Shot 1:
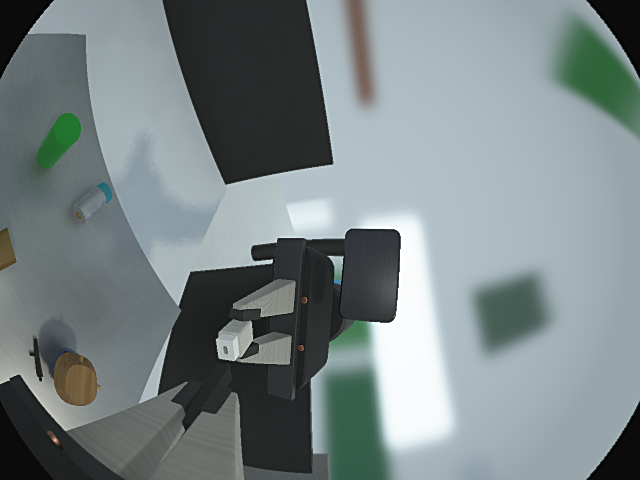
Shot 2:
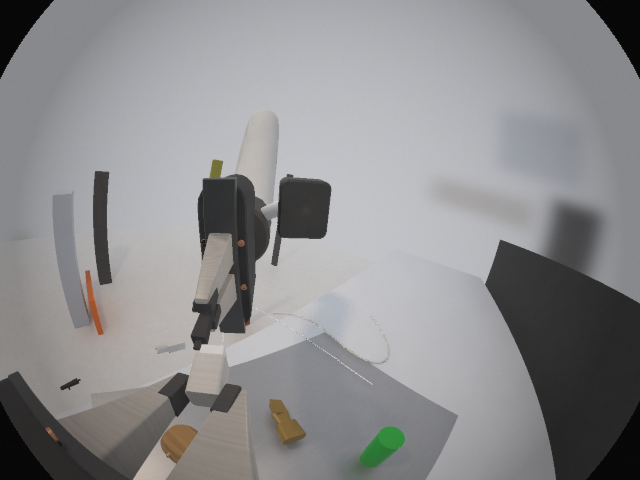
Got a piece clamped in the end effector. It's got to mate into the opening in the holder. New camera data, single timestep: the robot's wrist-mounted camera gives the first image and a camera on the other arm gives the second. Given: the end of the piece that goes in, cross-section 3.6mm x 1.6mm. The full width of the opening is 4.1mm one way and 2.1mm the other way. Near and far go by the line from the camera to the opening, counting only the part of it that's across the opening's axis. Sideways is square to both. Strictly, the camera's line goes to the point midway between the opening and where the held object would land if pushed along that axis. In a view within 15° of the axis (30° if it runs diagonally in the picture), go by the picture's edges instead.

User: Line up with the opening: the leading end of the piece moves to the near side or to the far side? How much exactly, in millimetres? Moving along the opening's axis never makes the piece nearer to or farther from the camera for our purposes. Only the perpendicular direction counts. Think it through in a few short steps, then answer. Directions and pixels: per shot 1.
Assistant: Shot 1: tip at (228, 365), opening at (225, 350)
Shot 2: tip at (196, 349), opening at (214, 351)
Let g be the gap along the axis, d the offset away from shot 1's camera, and s the offset to the right in shot 1
s ≈ 5.1 mm
In shot 1 it looks 4.9 mm out along the axis: 0.6 g + 0.8 d - 0.03 s = 4.9
In shot 2 it looks -1.4 mm out along the axis: 0.78 g - 0.53 d + 0.34 s = -1.4
Solving: g = 0.2 mm, d = 6.2 mm
Final answer: near side, 6.2 mm
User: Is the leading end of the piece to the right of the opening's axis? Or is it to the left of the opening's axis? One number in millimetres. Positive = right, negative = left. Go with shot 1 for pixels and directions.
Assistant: 5.1
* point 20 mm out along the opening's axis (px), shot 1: (205, 373)
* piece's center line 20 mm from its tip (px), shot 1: (211, 391)
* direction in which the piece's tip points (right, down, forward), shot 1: [-0.05, 0.02, 1.00]
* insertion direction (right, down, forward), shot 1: [-0.01, 0.01, 1.00]
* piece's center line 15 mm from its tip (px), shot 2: (203, 324)
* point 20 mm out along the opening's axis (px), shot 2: (221, 320)
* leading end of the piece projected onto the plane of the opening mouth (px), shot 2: (196, 349)
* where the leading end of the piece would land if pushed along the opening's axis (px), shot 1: (228, 365)
